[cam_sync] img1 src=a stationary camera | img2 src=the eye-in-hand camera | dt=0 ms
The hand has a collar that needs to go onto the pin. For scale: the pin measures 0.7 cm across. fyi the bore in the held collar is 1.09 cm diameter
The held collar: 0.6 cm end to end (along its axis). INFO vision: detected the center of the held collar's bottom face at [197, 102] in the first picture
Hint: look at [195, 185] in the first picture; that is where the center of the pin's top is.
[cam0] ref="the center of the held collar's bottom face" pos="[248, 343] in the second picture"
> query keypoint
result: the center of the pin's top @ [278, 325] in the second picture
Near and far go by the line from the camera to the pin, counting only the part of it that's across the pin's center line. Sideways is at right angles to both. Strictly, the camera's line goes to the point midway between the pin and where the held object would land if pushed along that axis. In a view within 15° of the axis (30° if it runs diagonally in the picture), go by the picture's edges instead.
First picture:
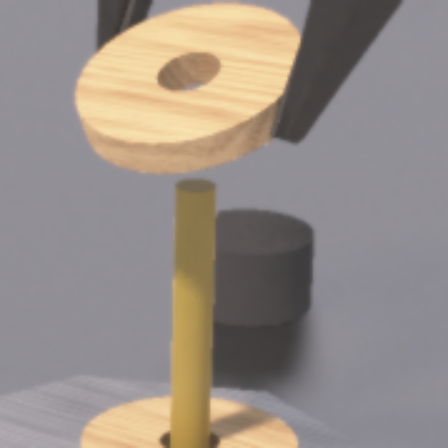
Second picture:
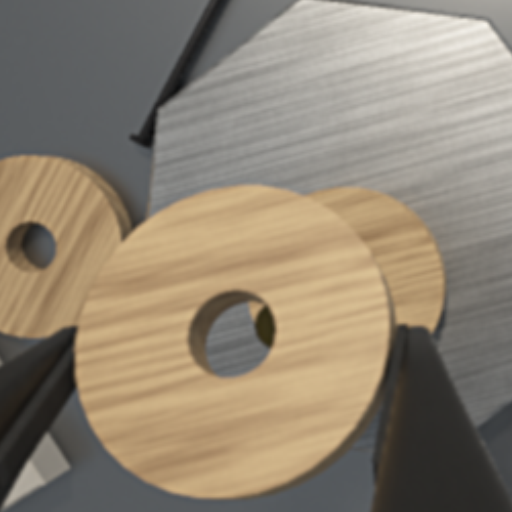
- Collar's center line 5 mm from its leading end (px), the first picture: [190, 77]
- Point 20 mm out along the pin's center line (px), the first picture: [198, 70]
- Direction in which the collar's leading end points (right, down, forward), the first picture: [0.21, 0.68, 0.70]
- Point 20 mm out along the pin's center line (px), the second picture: [234, 352]
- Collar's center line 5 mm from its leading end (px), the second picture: [235, 335]
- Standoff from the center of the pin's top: 14.4 mm
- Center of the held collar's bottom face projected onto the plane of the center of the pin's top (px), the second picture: [278, 325]
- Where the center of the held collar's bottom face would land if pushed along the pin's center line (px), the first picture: [195, 185]
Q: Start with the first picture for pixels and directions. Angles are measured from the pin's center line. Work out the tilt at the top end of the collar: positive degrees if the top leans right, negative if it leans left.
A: -14°
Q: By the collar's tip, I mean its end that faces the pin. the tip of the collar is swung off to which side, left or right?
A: right
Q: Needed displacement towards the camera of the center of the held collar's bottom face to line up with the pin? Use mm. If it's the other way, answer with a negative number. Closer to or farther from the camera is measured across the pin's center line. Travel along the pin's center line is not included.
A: 0.0
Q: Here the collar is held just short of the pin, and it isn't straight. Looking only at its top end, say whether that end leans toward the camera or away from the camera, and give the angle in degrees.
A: Toward the camera, 17°
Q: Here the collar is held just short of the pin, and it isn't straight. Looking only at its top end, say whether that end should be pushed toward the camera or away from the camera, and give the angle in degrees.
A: Away from the camera, 17°
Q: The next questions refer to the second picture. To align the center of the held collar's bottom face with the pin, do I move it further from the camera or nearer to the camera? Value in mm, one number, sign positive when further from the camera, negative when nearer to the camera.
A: 0.0
